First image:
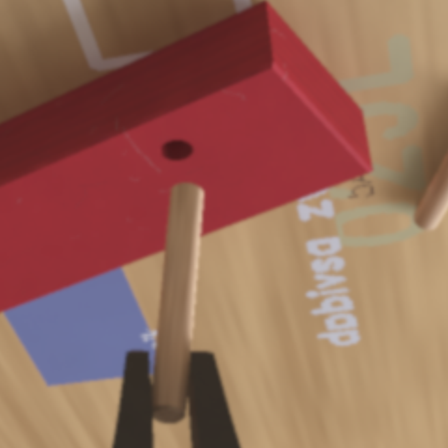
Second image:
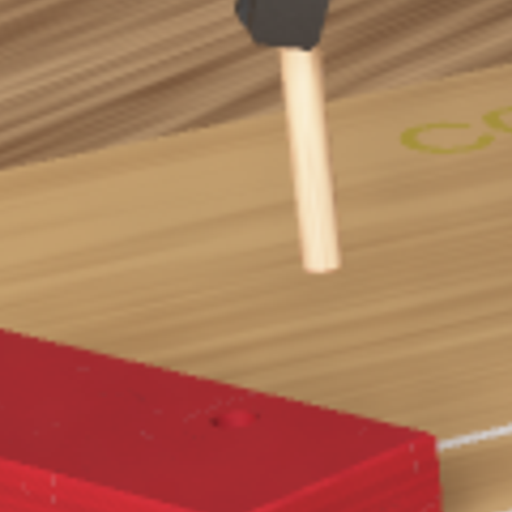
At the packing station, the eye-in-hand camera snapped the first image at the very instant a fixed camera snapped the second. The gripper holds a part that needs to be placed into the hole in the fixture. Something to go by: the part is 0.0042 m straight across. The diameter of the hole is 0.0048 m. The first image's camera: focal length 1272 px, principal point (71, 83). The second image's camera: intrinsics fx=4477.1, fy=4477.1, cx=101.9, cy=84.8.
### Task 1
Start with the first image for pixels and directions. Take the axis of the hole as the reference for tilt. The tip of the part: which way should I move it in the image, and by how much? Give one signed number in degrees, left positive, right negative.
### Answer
7°
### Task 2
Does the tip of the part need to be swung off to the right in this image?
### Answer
No.
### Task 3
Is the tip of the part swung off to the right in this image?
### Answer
Yes.
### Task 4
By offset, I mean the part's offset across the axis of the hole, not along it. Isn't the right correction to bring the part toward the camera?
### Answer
No
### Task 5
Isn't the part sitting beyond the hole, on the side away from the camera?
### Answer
No
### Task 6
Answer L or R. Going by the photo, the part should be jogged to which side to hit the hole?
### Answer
L
